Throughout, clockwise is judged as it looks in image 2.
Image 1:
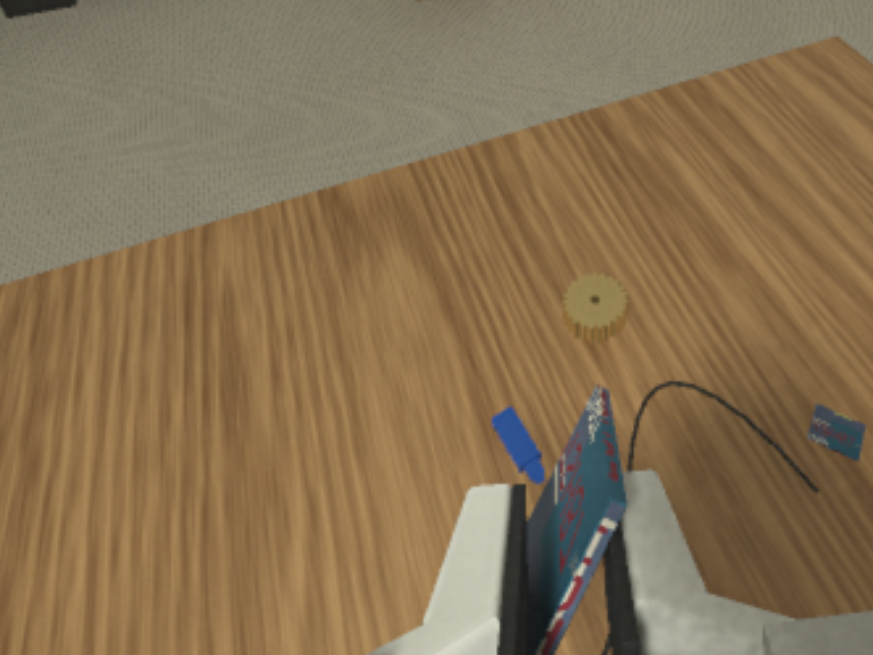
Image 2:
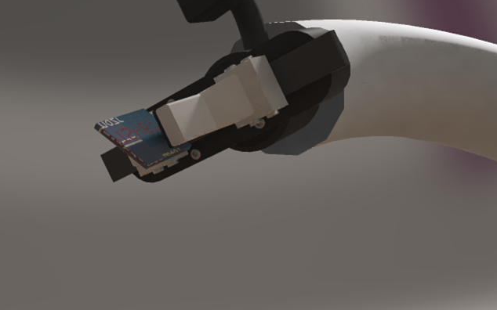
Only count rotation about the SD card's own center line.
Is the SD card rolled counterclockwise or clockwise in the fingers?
Counterclockwise

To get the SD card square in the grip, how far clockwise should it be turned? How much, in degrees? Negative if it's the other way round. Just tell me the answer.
29.8
